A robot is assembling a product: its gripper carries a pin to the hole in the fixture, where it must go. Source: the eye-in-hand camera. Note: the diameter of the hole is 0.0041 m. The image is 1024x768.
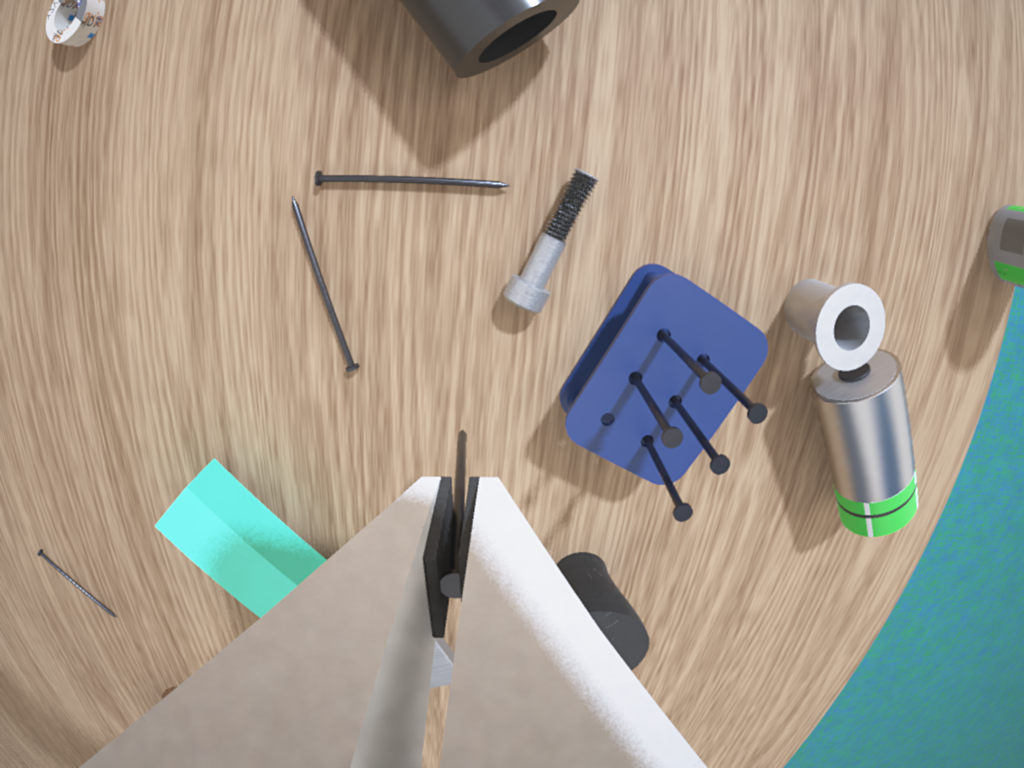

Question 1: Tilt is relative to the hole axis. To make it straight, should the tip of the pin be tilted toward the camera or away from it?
The tip should be tilted 2° toward the camera.
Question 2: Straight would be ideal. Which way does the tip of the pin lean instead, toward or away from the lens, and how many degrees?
Away from the lens, 2°
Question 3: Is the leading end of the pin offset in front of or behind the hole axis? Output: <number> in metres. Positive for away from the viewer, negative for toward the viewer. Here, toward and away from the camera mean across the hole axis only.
-0.0120
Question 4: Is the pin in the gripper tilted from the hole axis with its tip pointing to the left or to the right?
Left
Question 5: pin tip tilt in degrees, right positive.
-4
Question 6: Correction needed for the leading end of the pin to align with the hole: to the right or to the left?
Right
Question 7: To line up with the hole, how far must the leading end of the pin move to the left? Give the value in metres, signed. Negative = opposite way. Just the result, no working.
-0.0375
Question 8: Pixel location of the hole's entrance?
(607, 419)
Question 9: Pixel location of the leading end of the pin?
(462, 429)
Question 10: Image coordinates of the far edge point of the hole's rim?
(608, 426)
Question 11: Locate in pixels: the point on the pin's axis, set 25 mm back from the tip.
(460, 479)
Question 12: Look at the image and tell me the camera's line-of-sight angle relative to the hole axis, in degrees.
26
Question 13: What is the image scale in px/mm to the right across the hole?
3.5
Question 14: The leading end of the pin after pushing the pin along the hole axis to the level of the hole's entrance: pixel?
(469, 396)
